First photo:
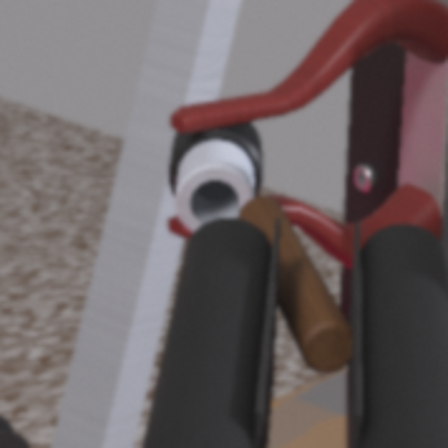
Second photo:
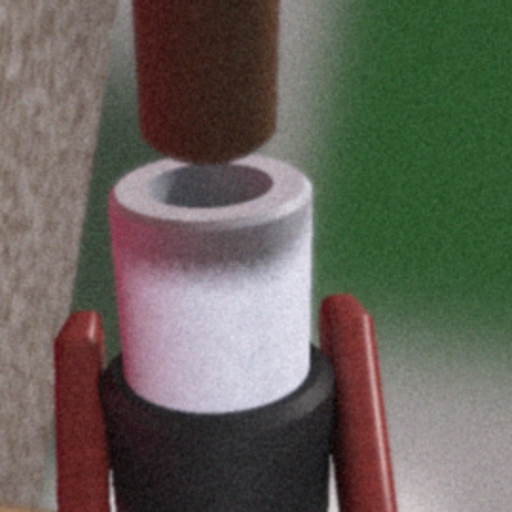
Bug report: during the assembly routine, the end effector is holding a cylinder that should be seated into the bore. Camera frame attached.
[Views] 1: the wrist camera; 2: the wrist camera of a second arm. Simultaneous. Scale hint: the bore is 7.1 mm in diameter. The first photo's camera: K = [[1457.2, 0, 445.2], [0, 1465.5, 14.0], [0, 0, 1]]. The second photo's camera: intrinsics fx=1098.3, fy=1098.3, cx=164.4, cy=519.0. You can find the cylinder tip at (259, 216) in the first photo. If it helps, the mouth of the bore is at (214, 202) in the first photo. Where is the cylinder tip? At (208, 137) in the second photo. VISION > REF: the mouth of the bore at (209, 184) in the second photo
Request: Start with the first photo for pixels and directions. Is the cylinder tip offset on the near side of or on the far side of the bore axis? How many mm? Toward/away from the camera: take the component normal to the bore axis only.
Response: 0.4 mm to the far side

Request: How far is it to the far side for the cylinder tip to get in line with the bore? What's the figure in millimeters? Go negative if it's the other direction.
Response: -0.4

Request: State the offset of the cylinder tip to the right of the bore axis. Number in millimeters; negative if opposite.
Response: 6.4

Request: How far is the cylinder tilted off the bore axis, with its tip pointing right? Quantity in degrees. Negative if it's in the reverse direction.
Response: -9.9

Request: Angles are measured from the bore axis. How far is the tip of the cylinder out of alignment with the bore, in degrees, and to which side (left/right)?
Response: 9.9 degrees, left
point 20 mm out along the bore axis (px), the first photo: (212, 257)
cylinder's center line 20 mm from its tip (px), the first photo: (288, 271)
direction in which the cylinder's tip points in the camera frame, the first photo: [-0.31, -0.22, 0.93]
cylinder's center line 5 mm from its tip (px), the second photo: (206, 31)
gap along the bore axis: 4.6 mm
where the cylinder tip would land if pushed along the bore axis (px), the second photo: (211, 229)
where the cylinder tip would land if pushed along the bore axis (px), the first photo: (259, 204)

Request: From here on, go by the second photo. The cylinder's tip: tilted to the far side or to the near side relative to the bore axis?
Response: far side

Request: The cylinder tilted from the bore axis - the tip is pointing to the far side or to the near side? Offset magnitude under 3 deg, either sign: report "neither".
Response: far side
